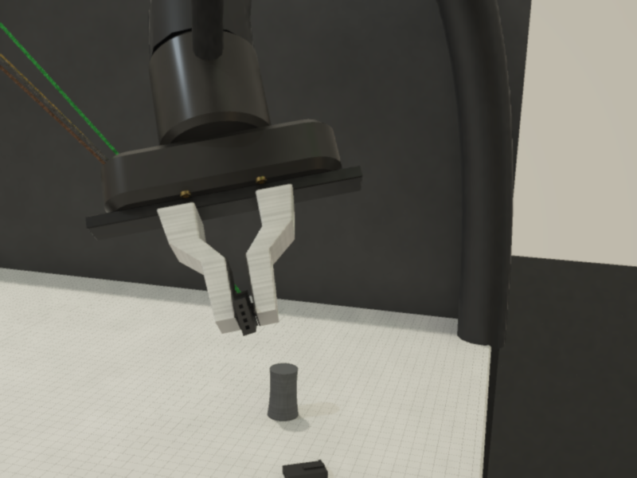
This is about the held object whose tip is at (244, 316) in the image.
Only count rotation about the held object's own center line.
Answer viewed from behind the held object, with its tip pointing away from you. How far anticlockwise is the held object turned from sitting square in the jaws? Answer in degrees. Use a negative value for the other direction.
-6.1

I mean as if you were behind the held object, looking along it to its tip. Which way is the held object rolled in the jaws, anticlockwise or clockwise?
Clockwise
